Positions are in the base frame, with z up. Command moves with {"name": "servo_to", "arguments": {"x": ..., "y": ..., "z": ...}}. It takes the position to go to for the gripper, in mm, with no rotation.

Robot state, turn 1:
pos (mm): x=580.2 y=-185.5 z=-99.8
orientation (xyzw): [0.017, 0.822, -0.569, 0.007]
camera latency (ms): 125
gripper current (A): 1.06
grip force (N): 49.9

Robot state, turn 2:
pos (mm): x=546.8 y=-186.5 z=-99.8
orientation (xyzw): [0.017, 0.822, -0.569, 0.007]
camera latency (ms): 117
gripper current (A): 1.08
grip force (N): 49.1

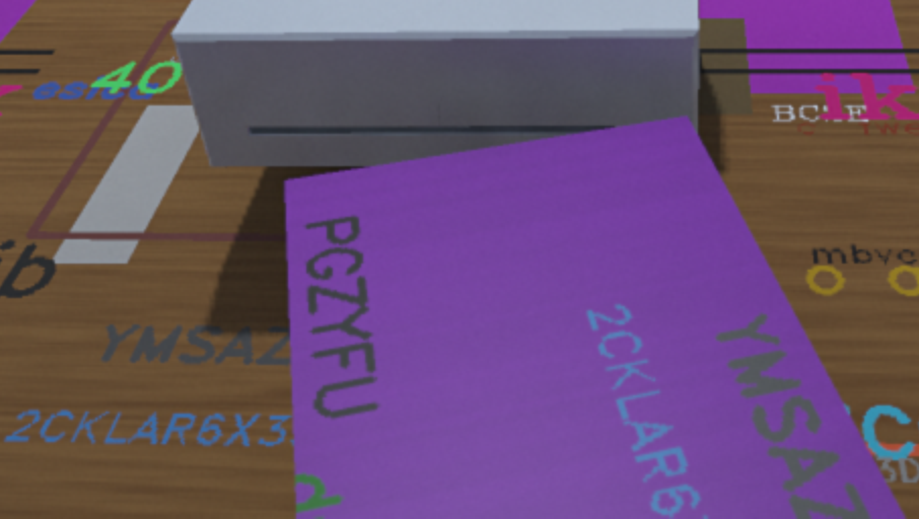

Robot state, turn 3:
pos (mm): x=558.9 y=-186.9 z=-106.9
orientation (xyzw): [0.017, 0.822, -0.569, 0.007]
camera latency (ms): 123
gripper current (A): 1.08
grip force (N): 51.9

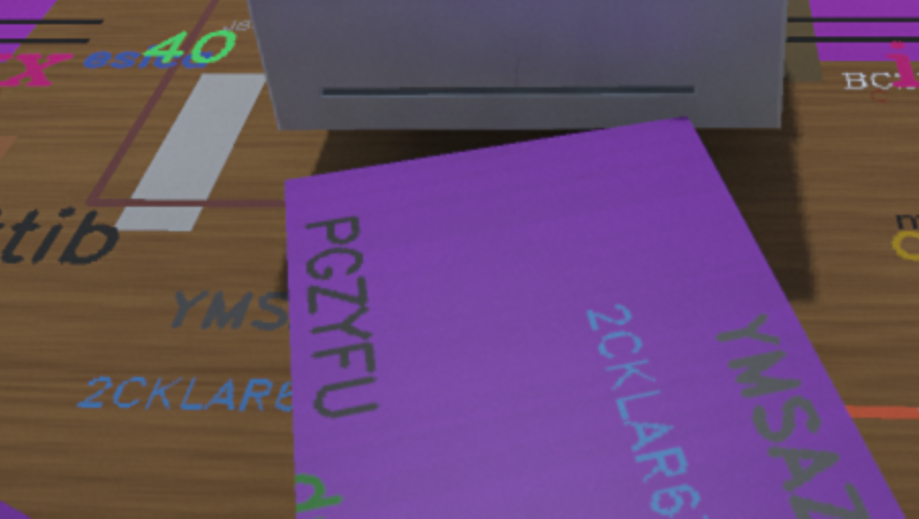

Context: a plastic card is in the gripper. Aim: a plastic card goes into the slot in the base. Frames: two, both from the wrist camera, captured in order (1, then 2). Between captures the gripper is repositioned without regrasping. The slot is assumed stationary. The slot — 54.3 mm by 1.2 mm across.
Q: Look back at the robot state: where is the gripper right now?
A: x=558.9 y=-186.9 z=-106.9
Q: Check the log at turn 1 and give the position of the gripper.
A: x=580.2 y=-185.5 z=-99.8
